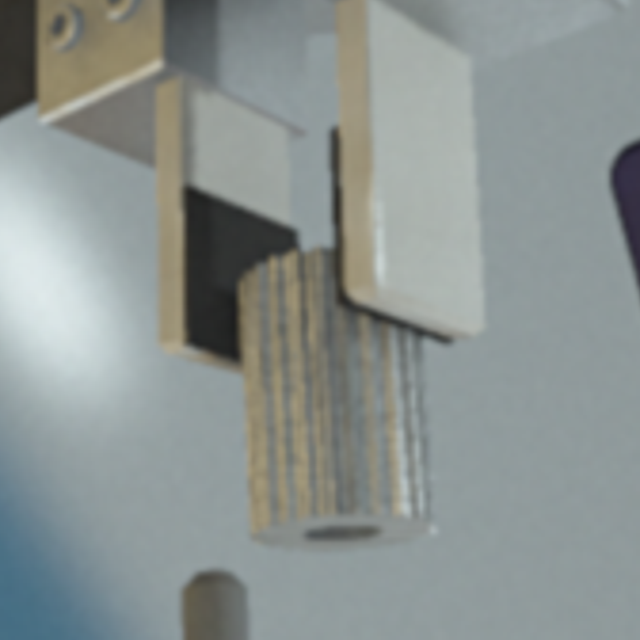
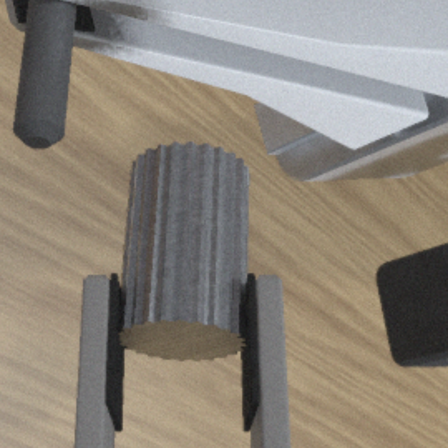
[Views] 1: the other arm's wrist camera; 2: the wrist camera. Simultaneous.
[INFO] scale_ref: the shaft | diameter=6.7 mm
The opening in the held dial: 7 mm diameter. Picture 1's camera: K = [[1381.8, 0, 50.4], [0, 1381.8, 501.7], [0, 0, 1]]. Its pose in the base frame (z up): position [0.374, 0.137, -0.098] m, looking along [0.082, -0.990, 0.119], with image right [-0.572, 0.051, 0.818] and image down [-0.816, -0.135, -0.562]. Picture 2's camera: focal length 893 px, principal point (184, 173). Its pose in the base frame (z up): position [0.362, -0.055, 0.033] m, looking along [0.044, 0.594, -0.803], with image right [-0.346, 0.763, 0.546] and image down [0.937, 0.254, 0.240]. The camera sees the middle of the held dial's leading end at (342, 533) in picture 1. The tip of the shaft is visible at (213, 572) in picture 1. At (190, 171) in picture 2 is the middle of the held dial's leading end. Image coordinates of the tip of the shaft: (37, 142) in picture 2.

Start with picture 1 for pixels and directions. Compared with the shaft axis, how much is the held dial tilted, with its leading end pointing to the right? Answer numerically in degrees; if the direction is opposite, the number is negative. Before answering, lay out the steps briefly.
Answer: Leading end at (342, 533)
20 mm back along its center line: (329, 320)
If it were straight, that would be at (332, 317)
The difference has a component of 2.7 px to the left
At about 11.15 px/mm, that's 2.7 / 11.15 = 0.2 mm
Its back end leans asin(0.2 / 20) = 1° that way, so its leading end points to the right
Final answer: 1
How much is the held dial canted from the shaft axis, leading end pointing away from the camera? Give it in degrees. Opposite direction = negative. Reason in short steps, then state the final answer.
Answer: Leading end at (342, 533)
20 mm back along its center line: (329, 320)
If it were straight, that would be at (332, 317)
The difference has a component of 2.3 px further from the camera
At about 3.57 px/mm, that's 2.3 / 3.57 = 0.6 mm
Its back end leans asin(0.6 / 20) = 2° that way, so its leading end points nearer to the camera
Final answer: -2
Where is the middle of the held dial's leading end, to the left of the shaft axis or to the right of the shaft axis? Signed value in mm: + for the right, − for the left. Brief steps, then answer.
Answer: Leading end at (342, 533), shaft at (213, 572)
Gap along the axis ≈ 0.6 mm
Pushed straight on, it lands at (342, 540)
Its miss has a component of 129.3 px to the right
Scale that way ≈ 10.67 px/mm
Offset = 129.3 / 10.67 = 12.1 mm
Final answer: 12.1
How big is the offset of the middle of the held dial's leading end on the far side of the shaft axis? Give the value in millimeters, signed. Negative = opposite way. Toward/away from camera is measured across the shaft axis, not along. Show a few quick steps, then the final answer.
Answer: Picture 1: leading end at (342, 533), shaft at (213, 572)
Picture 2: leading end at (190, 171), shaft at (37, 142)
Let g be the gap along the axis, d the offset away from picture 1's camera, and s the offset to the right in picture 1
s ≈ 12.1 mm
In picture 1 it looks 3.2 mm out along the axis: 0.99 g - 0.15 d + 0.01 s = 3.2
In picture 2 it looks 20.8 mm across the axis (right is positive): -0.75 d + 0.66 s = 20.8
Solving: g = 0.5 mm, d = -17.1 mm
Final answer: -17.1
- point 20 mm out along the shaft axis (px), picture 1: (208, 383)
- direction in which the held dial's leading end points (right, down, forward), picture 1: [0.01, 0.97, -0.23]
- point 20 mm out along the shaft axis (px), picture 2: (21, 288)
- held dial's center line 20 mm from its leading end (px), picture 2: (182, 312)
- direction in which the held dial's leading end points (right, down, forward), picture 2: [0.05, -0.88, 0.48]
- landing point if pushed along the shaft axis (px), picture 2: (190, 167)
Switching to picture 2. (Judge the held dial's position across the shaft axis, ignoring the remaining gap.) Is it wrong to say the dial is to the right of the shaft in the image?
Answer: No
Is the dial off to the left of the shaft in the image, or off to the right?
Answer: It's off to the right.
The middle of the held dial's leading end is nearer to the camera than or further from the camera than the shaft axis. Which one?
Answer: further
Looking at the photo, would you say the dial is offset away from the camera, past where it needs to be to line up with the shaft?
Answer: Yes
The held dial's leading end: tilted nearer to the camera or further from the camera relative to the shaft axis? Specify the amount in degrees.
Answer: further, 1°
